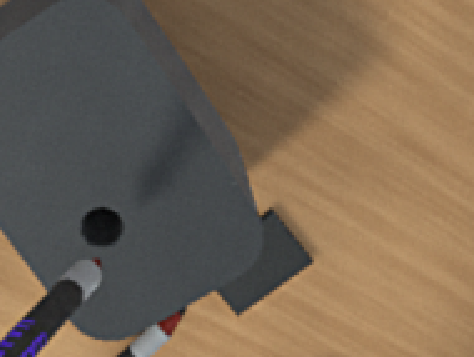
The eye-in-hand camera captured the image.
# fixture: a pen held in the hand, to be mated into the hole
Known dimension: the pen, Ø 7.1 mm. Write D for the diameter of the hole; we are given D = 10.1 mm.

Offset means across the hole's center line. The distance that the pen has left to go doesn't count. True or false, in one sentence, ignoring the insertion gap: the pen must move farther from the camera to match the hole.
False, it must not move farther from the camera.
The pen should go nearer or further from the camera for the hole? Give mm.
Nearer, 2.6 mm.
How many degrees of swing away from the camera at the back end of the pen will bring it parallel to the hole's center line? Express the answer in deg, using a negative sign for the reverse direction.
4.3
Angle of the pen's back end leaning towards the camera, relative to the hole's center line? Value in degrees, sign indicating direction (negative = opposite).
4.3
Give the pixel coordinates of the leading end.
(100, 259)
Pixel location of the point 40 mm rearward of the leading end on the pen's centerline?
(34, 330)
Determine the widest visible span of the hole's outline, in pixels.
42 px
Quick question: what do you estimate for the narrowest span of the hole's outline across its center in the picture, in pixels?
38 px
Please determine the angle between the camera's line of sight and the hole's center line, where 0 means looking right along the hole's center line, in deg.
25.1 degrees
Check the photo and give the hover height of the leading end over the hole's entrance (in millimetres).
11.4 mm
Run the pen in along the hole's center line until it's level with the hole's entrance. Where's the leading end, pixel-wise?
(101, 237)
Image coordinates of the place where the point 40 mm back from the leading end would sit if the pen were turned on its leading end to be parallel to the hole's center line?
(95, 351)
